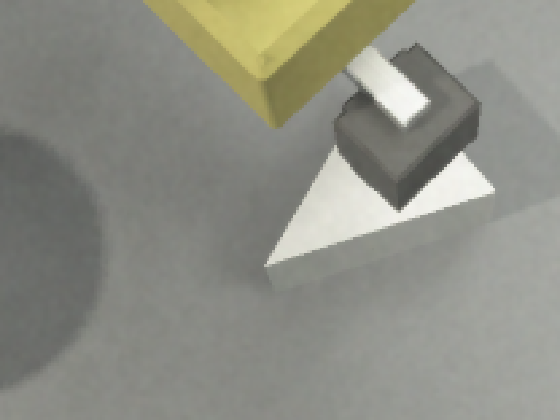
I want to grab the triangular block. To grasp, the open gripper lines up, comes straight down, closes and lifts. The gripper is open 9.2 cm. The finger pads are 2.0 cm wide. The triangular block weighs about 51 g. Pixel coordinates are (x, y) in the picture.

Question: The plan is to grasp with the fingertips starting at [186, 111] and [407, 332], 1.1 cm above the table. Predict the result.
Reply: It's held firmly, and lifts cleanly.
